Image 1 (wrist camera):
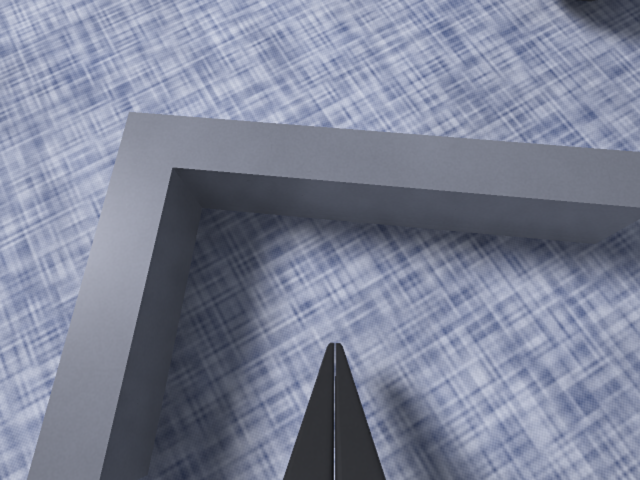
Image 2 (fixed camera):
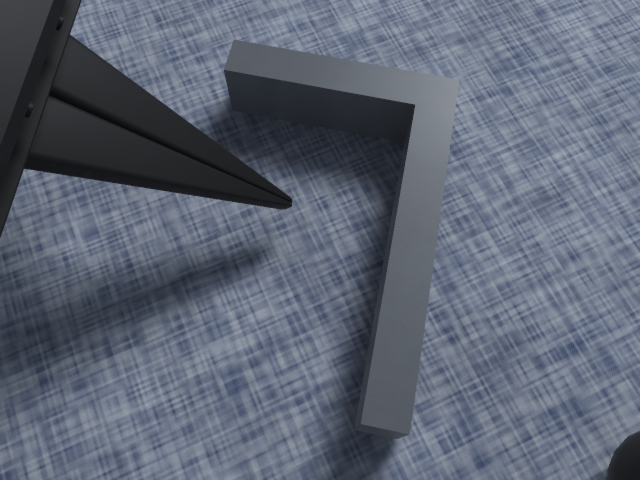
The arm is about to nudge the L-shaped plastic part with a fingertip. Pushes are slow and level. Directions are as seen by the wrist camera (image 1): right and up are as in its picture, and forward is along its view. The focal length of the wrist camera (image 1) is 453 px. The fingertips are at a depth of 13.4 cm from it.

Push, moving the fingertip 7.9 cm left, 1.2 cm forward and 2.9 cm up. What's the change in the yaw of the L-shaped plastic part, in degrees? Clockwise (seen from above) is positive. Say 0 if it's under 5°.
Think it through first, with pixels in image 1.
The push goes from [334, 348] to [90, 250].
In image 1, it goes mostly left.
The center of mass is at [291, 228].
The push's line passes below the center of mass.
Pushing left, below the center of mass, turns it clockwise.
Answer: 15
